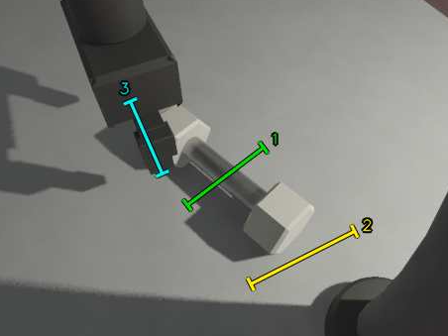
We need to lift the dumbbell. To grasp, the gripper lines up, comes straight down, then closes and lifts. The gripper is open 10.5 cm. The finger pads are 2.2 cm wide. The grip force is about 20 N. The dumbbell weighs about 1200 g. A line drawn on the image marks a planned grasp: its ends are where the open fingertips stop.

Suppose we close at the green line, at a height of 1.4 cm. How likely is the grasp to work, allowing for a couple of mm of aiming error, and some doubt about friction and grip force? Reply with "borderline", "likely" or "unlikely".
likely
